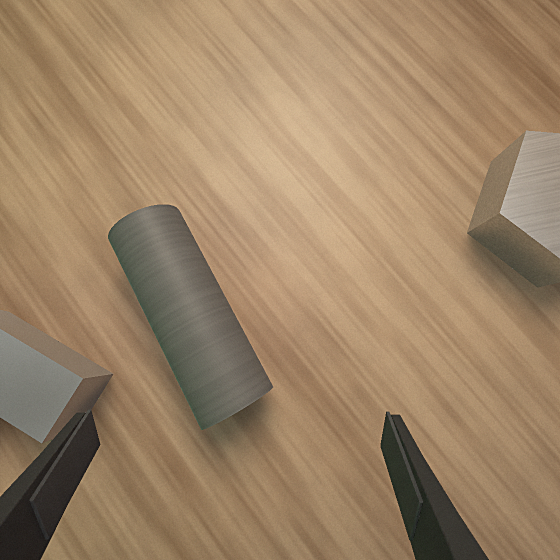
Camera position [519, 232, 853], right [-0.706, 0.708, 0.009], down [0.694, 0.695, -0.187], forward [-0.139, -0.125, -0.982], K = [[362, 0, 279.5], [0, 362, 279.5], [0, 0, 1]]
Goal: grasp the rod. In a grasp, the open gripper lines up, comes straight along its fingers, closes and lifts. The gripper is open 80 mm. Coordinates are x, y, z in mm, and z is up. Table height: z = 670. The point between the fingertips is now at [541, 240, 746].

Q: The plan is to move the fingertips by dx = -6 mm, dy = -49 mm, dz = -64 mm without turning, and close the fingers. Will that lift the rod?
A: Yes

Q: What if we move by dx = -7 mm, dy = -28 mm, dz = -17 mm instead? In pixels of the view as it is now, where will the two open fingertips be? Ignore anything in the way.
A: [84, 339] and [321, 341]

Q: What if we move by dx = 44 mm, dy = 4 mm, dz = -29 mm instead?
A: [44, 516] and [280, 517]

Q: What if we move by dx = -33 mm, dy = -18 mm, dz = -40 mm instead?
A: [179, 312] and [376, 313]

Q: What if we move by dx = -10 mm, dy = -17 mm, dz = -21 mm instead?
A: [116, 354] and [347, 356]
